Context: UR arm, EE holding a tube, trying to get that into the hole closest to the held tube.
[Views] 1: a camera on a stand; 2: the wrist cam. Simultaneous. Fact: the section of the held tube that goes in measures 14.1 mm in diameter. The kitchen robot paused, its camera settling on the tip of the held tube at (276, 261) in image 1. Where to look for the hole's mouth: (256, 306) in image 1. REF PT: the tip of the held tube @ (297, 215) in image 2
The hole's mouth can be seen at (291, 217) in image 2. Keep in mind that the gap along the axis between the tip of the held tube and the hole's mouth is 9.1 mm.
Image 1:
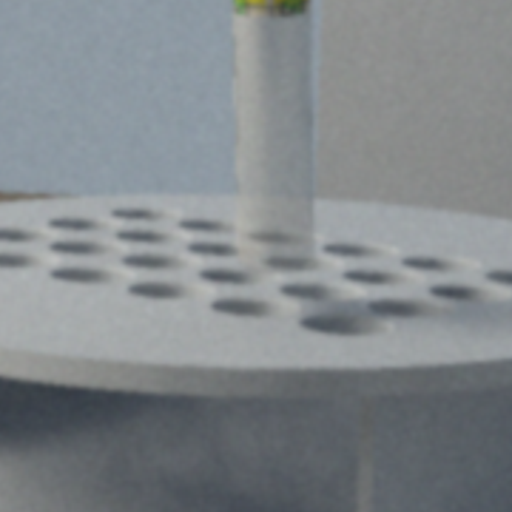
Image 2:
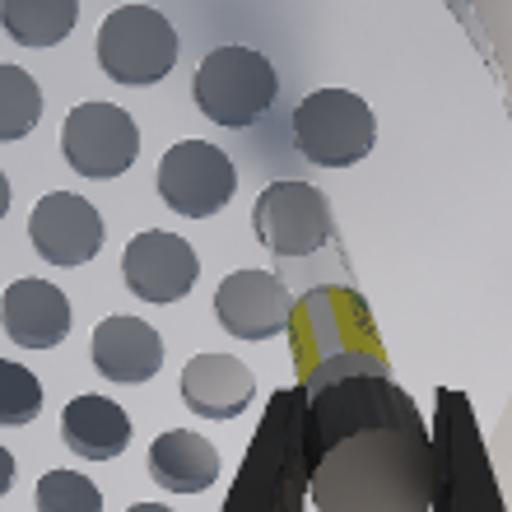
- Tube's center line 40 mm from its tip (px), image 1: (272, 53)
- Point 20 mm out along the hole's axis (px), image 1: (259, 200)
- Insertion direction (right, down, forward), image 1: [-0.03, 1.00, 0.01]
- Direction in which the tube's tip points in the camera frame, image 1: [0.01, 0.98, 0.18]
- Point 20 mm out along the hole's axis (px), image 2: (283, 256)
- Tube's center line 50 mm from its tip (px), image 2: (330, 327)
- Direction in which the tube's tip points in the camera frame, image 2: [-0.19, -0.54, 0.82]
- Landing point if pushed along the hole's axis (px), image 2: (300, 198)
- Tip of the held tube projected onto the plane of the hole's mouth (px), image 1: (274, 310)

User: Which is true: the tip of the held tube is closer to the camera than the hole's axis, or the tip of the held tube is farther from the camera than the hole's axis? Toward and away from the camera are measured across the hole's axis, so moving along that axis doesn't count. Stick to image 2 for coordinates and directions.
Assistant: Closer

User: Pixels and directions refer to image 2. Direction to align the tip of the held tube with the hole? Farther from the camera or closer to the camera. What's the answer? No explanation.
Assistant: Farther

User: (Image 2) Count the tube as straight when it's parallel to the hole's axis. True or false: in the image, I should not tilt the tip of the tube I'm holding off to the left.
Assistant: True

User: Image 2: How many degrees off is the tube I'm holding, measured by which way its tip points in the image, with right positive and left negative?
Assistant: -10°
